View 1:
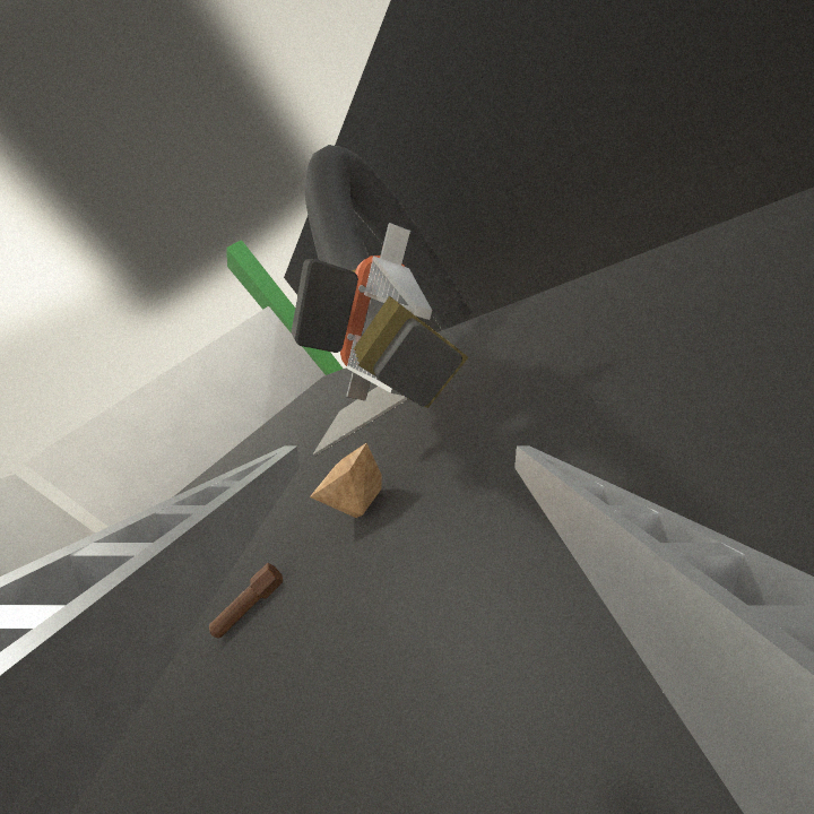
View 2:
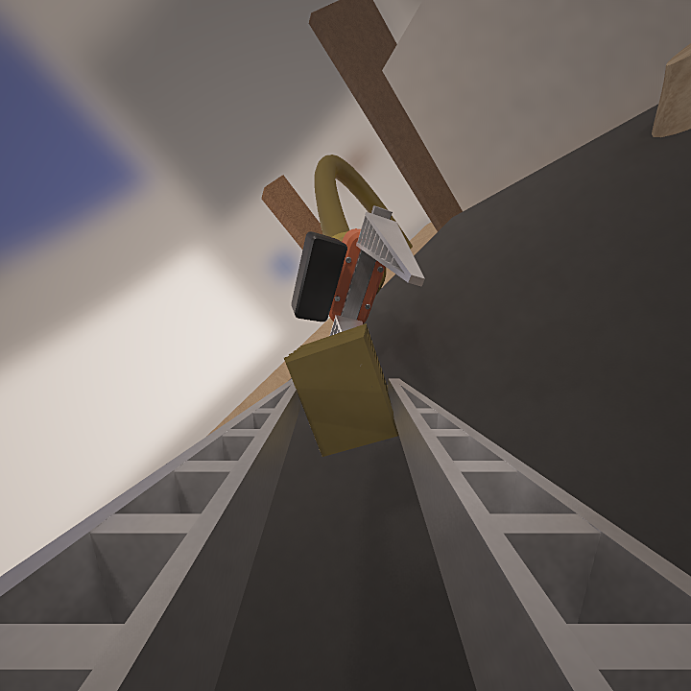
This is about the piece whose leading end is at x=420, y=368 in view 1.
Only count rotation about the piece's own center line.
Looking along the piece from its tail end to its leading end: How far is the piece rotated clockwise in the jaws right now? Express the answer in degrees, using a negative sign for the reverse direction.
-19.4
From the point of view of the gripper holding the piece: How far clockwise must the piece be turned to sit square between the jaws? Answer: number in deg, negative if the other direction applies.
19.4
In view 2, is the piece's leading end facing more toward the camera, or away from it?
Away
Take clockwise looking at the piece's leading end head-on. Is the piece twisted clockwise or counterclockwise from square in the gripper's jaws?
Clockwise
